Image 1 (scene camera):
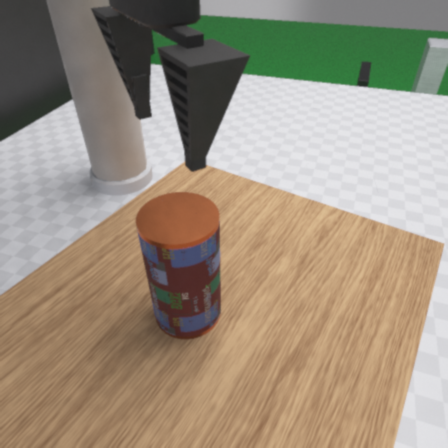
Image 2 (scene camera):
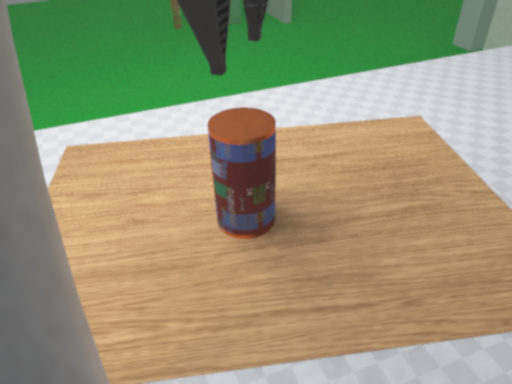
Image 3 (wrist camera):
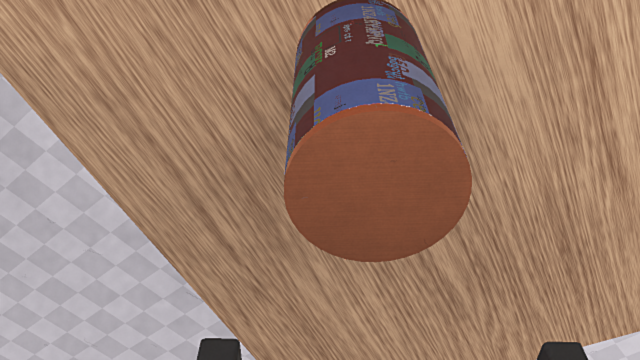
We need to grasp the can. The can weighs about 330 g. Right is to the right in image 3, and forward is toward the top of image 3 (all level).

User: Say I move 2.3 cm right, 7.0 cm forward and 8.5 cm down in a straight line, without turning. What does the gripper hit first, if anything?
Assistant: Nothing
